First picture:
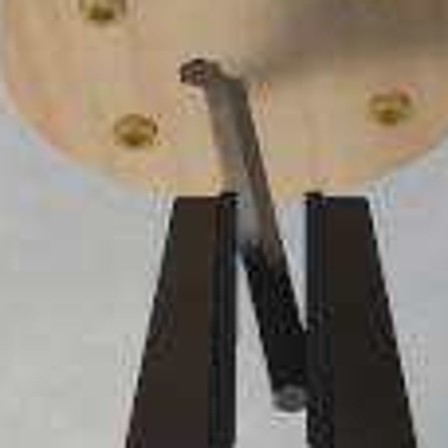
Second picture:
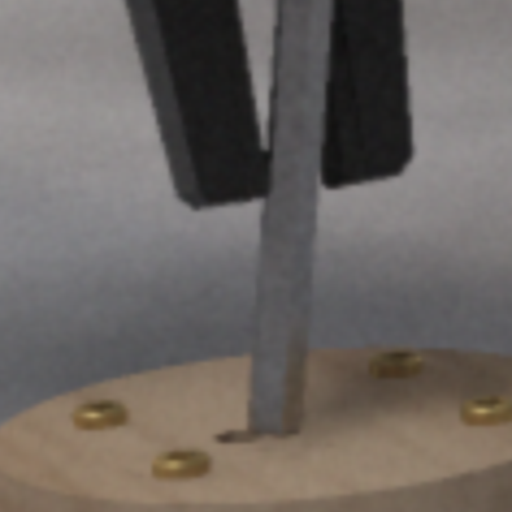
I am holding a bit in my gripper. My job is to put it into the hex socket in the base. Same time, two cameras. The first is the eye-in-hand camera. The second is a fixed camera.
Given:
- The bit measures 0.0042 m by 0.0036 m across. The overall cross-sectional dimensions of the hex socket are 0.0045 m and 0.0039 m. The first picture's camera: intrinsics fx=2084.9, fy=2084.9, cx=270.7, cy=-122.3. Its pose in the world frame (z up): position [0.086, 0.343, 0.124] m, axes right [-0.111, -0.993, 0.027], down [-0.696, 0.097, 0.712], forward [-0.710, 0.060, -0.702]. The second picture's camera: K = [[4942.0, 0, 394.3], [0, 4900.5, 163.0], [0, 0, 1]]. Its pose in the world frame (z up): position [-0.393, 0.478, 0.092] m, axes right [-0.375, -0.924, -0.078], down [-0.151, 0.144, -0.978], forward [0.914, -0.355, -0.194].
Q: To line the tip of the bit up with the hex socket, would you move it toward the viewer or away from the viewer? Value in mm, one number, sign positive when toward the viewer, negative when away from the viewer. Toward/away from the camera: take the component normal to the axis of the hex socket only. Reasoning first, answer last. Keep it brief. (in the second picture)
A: The second picture: tip at (273, 431), hex socket at (241, 436)
The first picture: tip at (223, 88), hex socket at (200, 73)
Let g be the gap along the axis, d the offset away from the second picture's camera, and s the offset to the right in the second picture
s ≈ 2.4 mm
In the second picture it looks 0.1 mm out along the axis: 0.97 g + 0.25 d = 0.1
In the first picture it looks 1.4 mm out along the axis: 0.77 g - 0.62 d + 0.13 s = 1.4
Solving: g = 0.4 mm, d = -1.2 mm
Final answer: -1.2
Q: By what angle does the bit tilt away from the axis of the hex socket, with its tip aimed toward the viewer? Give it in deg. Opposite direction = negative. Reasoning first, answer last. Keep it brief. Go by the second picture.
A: If it were straight, the bit would be seen about 76° from end-on
It's seen about 80° from end-on
Its rear end leans 80 - 76 = 4° away from the viewer, so its tip points toward the viewer
Final answer: 4
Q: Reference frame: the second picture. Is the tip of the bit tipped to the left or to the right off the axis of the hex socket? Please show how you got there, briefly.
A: Tip at (273, 431)
30 mm back along its center line: (302, 27)
If it were straight, that would be at (239, 31)
The difference has a component of 63.2 px to the right
At about 13.87 px/mm, that's 63.2 / 13.87 = 4.6 mm
Its rear end leans asin(4.6 / 30) = 9° that way, so its tip points to the left
Final answer: Left
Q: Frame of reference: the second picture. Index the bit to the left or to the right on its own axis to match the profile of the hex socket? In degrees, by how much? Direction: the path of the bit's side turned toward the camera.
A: Unclear from this view: probably between 14° left and 17° right. I'd look again from closer, or from another side.
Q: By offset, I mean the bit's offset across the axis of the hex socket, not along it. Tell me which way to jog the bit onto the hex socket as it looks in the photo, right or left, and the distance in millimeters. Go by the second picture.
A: Left, 2.4 millimeters
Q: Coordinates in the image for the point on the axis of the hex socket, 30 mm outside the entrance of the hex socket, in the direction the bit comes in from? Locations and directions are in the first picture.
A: (202, 360)
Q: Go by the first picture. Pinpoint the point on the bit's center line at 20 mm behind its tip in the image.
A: (264, 264)
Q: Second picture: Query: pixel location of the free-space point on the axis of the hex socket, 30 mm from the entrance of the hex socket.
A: (206, 37)
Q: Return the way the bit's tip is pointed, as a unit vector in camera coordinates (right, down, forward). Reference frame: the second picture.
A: [-0.07, 0.99, 0.12]
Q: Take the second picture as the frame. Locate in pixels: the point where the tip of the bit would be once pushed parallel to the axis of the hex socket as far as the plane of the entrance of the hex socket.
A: (274, 437)
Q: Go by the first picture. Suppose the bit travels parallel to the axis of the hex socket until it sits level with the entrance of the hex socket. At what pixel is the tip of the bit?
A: (223, 84)
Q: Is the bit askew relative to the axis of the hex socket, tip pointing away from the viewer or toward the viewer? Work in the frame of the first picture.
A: Away
